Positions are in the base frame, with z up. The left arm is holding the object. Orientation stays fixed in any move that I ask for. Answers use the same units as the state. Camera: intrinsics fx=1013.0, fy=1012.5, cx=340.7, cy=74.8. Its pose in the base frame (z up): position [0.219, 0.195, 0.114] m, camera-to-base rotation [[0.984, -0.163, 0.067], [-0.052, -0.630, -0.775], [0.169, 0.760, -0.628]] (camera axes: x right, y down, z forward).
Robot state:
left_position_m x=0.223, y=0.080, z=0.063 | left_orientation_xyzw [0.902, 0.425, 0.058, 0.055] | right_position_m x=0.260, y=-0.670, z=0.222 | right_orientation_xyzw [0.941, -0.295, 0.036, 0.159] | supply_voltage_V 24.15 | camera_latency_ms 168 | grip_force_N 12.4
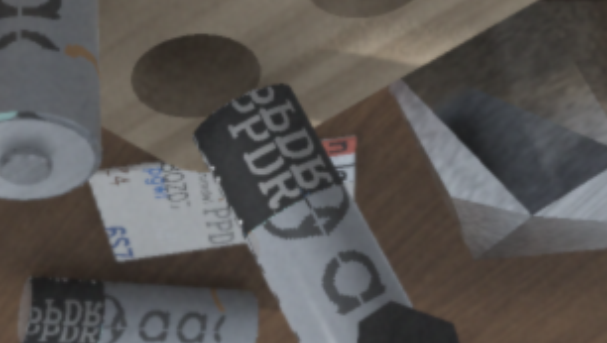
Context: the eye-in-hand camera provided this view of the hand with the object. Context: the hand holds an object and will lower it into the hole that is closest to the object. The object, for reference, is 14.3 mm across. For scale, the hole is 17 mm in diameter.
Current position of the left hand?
x=0.223, y=0.080, z=0.063

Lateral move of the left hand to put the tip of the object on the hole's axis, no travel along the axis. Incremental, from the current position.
x=-0.005, y=0.001, z=0.000

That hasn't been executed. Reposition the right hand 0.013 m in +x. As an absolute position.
x=0.273, y=-0.670, z=0.222

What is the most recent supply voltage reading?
24.15 V
